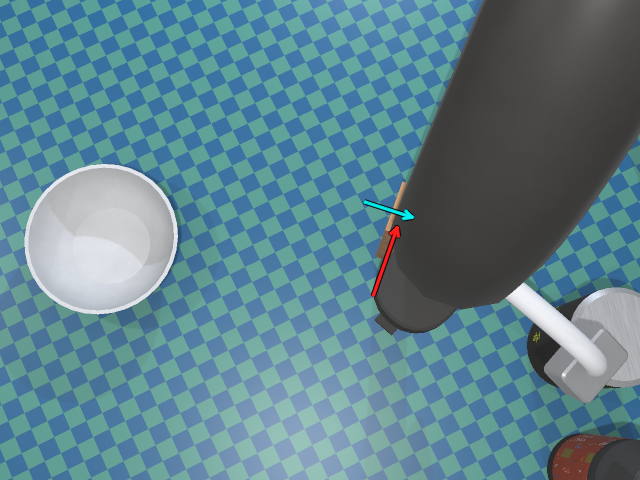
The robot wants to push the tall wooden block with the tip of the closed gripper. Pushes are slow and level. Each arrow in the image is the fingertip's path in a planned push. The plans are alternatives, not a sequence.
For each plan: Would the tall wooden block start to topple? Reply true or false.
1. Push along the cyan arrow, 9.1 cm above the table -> true
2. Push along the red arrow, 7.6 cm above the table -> true
